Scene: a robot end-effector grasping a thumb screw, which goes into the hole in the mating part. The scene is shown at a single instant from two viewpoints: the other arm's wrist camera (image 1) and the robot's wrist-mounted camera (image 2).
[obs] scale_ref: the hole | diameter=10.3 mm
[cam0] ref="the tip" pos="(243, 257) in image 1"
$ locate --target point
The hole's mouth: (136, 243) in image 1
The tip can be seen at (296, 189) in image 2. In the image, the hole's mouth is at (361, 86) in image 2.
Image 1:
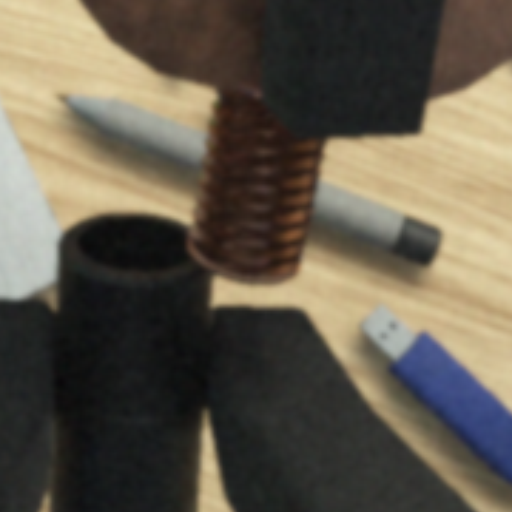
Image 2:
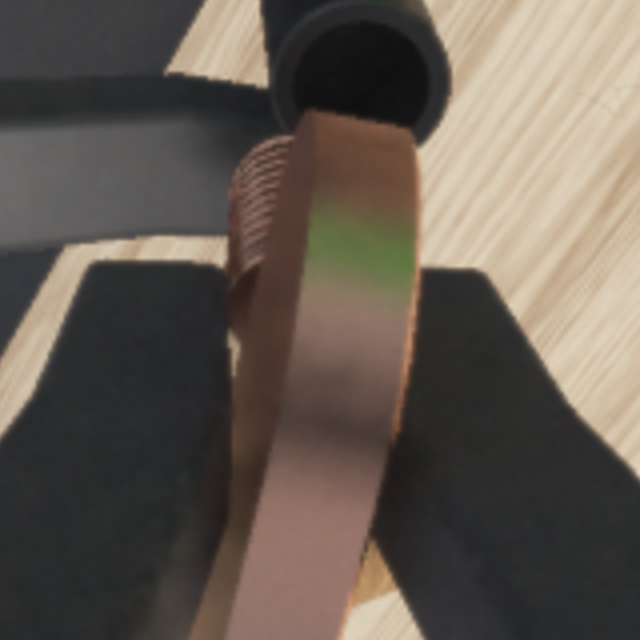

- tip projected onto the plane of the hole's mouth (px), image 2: (295, 185)
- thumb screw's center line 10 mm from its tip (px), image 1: (264, 148)
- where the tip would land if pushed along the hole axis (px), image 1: (242, 264)
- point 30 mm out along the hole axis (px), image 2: (410, 266)
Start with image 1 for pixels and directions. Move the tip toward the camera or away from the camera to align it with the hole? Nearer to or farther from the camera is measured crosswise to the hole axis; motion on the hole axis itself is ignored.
away
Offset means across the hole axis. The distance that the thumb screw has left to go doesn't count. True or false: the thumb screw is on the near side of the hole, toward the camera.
True
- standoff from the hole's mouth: 0.7 mm
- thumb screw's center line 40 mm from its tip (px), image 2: (295, 558)
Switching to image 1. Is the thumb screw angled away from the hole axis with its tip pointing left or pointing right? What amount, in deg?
left, 6°
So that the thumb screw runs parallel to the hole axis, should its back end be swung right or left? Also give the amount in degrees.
left, 6°
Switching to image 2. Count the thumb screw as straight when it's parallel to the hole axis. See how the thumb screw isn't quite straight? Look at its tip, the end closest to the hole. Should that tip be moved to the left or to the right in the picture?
Left
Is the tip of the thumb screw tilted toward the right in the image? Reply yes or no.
yes
